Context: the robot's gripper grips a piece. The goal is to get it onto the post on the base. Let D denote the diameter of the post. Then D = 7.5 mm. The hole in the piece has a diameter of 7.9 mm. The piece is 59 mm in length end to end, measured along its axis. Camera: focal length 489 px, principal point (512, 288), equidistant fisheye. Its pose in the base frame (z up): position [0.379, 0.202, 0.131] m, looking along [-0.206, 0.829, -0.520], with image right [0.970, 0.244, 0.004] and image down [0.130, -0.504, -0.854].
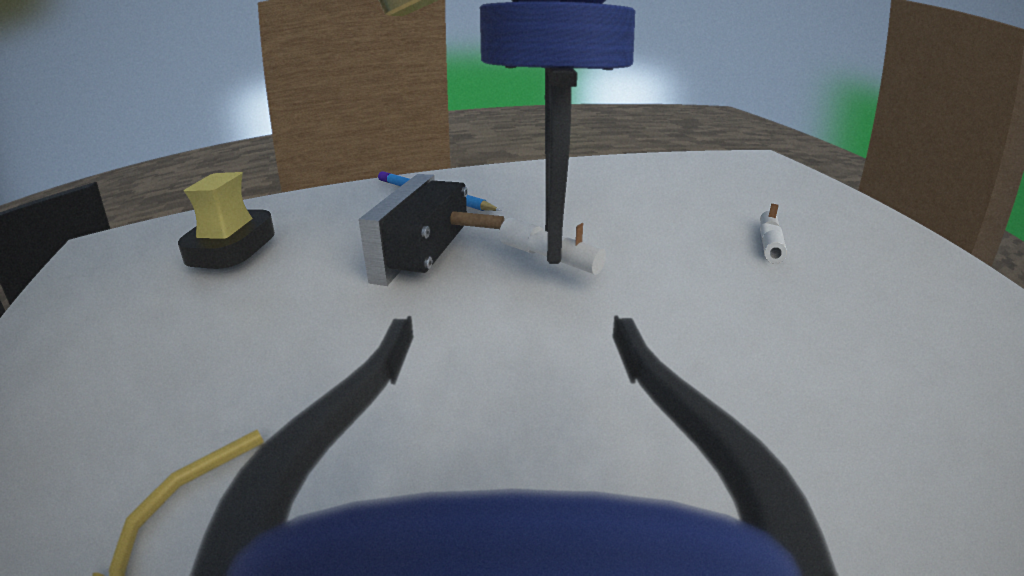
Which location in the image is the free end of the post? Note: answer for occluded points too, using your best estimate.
(502, 222)
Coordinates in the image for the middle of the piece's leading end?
(507, 230)
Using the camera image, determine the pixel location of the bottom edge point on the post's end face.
(501, 229)
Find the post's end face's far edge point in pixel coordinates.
(504, 223)
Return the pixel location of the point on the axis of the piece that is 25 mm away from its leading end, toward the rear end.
(543, 242)
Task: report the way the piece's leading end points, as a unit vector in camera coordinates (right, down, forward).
[-0.77, -0.32, 0.56]
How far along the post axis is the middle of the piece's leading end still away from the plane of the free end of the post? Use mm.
3.3 mm
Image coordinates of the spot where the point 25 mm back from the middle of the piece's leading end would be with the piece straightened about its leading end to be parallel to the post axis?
(552, 235)
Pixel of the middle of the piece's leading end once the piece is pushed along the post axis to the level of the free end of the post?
(501, 230)
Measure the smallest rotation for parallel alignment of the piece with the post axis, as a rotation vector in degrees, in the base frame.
[0, 1, 26]
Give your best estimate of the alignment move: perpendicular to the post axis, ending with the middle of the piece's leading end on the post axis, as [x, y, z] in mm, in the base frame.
[0.0, 1.7, 3.6]
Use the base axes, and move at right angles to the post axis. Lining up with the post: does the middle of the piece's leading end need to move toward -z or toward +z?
+z
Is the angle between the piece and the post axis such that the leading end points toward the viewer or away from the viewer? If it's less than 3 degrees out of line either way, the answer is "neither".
away
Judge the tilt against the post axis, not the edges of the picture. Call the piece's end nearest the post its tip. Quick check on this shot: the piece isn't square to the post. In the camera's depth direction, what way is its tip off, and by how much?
Away from the camera, 24°
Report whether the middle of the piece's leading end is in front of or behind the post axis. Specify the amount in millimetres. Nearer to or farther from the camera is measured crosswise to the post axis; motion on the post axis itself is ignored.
Hard to tell from this view: somewhere between 4.0 mm in front and 6.0 mm behind. A closer look or another angle would help.
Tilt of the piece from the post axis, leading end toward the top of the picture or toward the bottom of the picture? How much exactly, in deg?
10 degrees up
